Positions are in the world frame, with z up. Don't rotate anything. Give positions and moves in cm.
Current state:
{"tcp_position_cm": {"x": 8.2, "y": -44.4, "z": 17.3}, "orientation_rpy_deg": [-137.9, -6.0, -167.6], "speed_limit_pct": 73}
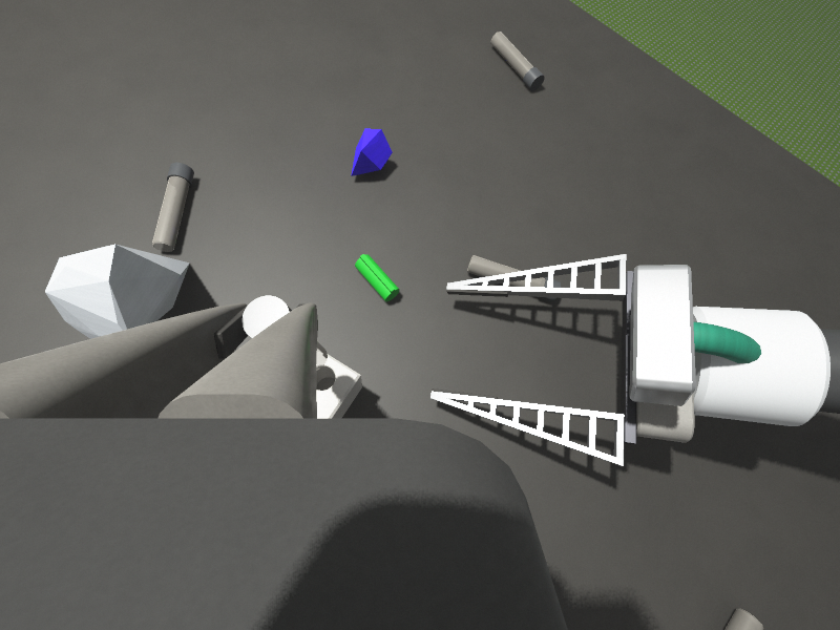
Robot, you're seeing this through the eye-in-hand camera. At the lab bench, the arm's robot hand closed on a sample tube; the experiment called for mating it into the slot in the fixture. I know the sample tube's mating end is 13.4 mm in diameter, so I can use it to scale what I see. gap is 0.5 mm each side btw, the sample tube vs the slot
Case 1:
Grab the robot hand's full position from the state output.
{"x": 8.2, "y": -44.4, "z": 17.3}
